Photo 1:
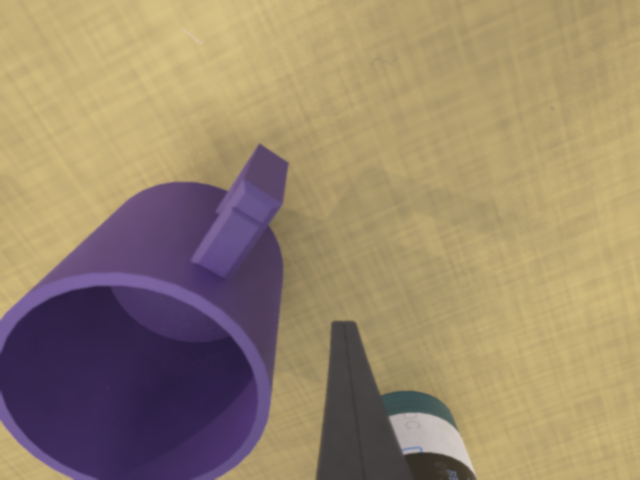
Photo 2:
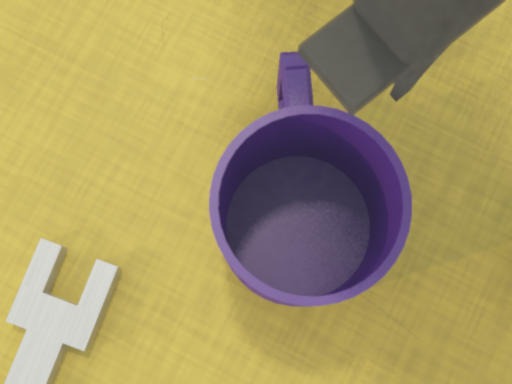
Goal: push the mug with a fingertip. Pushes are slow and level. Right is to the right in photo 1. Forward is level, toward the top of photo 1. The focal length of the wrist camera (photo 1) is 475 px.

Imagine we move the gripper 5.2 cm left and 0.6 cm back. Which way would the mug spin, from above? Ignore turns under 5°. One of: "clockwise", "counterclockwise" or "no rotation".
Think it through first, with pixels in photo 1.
The push goes from (343, 325) to (168, 345).
In photo 1, it goes mostly left.
The center of mass is at (181, 297). Projected to the push's height, it's at (155, 350).
The push's line passes through the center of mass.
Pushing left, through the center of mass, slides it with almost no turn.
Answer: no rotation

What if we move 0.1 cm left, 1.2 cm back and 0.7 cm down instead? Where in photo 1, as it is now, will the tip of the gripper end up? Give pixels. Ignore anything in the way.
(339, 345)

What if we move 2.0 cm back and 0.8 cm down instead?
(338, 363)

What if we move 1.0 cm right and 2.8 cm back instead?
(371, 399)

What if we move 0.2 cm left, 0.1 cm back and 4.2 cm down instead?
(329, 264)

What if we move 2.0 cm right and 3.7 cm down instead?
(390, 268)

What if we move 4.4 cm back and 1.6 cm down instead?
(337, 402)
